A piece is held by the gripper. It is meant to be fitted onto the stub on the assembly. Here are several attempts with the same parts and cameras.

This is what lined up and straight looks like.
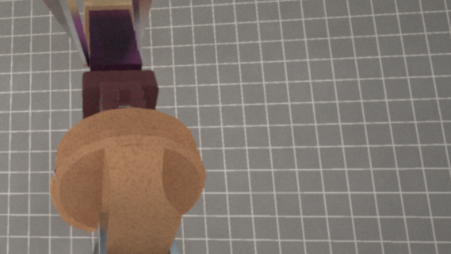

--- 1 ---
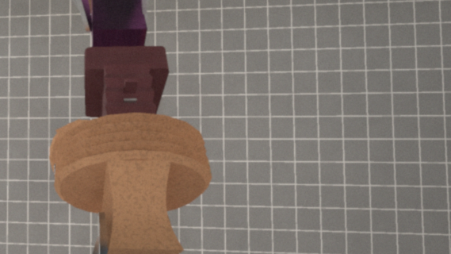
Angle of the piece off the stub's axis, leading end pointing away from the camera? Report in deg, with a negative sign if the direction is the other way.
-8.2

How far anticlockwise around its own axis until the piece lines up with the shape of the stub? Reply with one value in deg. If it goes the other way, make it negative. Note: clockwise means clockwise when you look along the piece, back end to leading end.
-0.9

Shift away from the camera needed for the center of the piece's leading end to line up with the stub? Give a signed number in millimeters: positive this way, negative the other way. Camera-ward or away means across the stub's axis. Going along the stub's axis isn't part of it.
3.2
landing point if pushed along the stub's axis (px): (118, 46)

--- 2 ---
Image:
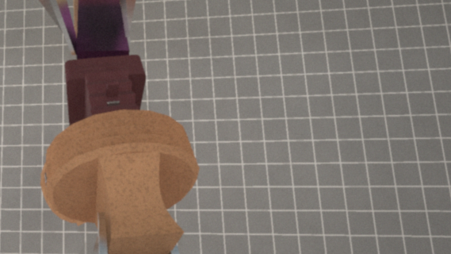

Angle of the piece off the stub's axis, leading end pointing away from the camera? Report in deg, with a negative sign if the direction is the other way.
-8.7

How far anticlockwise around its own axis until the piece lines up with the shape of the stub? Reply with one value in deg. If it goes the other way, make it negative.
-0.1

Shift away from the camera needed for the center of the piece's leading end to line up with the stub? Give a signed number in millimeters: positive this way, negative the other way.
3.0
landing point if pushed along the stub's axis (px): (100, 68)

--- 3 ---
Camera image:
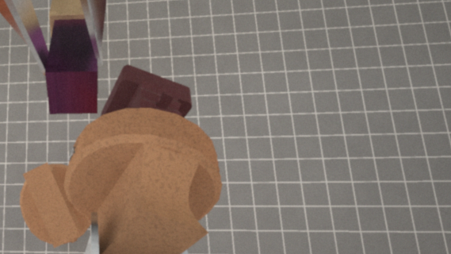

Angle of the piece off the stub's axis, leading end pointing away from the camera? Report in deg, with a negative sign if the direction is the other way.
-0.2

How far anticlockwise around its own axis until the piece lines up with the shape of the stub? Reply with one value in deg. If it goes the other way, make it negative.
19.0

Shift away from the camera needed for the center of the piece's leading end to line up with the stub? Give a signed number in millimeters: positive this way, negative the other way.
-5.6
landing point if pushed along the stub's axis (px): (141, 95)

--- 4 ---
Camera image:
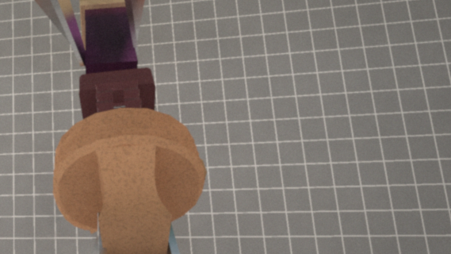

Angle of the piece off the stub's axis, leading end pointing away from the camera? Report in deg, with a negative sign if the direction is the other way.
0.0

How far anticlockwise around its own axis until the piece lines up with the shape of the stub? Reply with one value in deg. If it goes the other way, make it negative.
-3.4

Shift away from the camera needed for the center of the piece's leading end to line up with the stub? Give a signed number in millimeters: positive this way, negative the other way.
-1.7
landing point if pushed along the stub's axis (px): (114, 86)

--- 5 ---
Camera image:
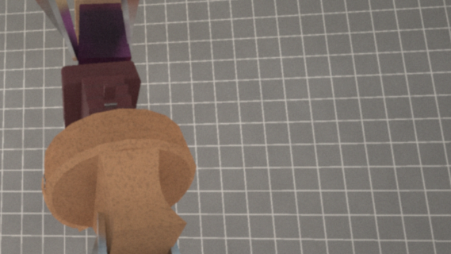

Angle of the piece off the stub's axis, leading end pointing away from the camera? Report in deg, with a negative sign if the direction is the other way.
-5.4

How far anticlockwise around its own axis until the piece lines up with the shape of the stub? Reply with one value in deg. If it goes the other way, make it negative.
1.5

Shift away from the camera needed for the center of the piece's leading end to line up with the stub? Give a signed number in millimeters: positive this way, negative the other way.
1.1
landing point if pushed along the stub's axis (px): (95, 78)

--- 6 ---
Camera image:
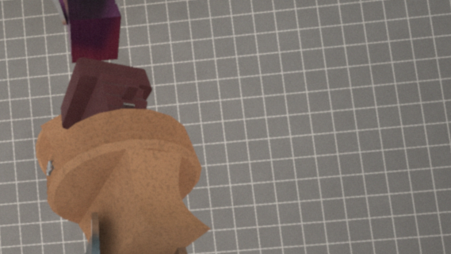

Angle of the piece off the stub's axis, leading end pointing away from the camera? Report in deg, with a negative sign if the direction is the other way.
0.0

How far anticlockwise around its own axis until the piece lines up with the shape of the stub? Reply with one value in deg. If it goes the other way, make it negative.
17.9

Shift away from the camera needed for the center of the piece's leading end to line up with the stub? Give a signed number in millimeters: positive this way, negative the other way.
-7.6
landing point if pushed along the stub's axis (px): (93, 54)

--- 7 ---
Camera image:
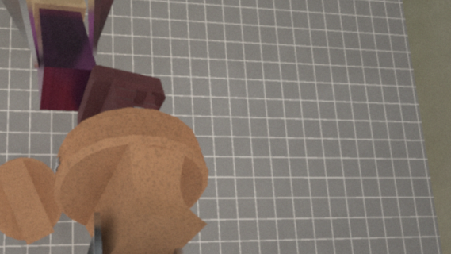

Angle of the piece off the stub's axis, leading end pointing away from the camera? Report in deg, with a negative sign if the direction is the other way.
2.4

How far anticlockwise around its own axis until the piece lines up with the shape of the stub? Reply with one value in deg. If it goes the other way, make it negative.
4.7

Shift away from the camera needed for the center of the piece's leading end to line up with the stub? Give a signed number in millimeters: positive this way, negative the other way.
-9.0
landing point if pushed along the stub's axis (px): (115, 93)
